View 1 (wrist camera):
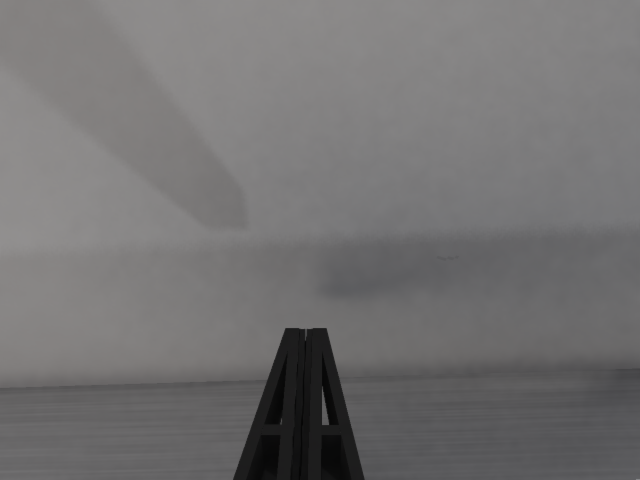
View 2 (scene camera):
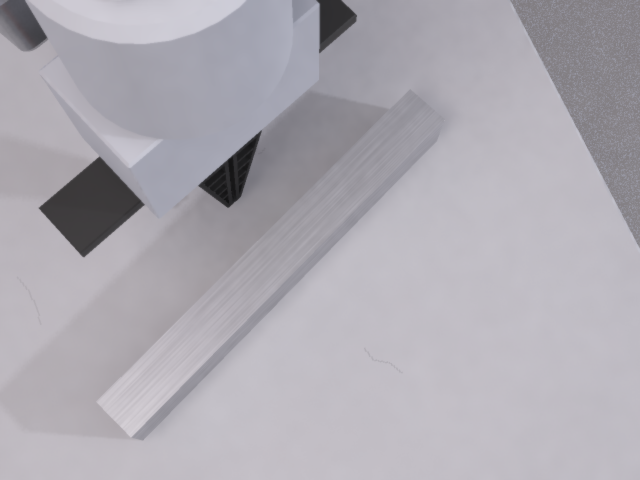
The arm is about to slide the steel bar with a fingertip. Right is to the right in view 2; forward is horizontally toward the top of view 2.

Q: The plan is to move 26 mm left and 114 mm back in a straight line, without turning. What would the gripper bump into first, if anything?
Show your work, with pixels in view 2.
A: Path of the gripper's tip: [228, 196] to [159, 451]
Height above the table: 15 mm to 15 mm
After 43 mm, a finger hits the steel bar at [219, 280].
Answer: The steel bar
